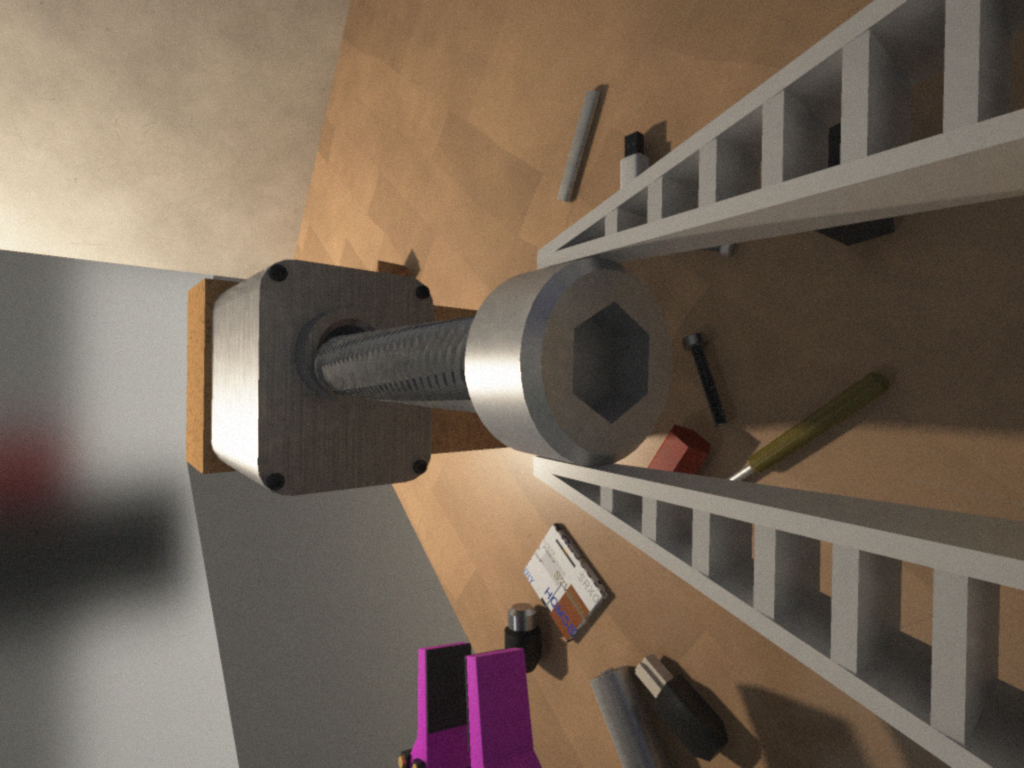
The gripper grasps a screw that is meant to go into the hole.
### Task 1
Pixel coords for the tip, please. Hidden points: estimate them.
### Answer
[343, 365]
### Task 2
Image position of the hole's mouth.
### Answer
[353, 354]
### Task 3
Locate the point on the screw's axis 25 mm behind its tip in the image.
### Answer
[371, 365]
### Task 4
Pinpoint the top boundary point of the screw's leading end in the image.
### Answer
[341, 338]
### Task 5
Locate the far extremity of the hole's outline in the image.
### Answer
[381, 353]
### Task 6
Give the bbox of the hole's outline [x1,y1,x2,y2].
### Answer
[322, 324, 381, 385]
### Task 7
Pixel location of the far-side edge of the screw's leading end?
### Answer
[369, 364]
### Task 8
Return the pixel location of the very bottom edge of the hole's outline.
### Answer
[355, 385]
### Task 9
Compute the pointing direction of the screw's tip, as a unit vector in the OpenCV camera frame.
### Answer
[-0.58, -0.02, 0.81]
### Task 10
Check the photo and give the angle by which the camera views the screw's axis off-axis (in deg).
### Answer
18
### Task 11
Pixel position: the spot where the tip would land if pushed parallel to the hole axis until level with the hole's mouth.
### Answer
[340, 365]
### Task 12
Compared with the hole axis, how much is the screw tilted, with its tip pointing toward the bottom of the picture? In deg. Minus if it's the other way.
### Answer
0
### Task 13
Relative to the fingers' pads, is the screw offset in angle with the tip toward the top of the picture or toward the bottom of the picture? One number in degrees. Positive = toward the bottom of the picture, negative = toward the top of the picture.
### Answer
-1
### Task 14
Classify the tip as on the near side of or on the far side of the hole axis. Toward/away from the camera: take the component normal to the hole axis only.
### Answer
Near side
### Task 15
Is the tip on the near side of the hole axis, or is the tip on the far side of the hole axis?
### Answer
Near side
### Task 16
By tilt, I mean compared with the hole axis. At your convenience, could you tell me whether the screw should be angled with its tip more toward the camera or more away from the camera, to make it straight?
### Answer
Toward
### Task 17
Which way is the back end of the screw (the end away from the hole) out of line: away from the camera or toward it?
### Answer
Toward it
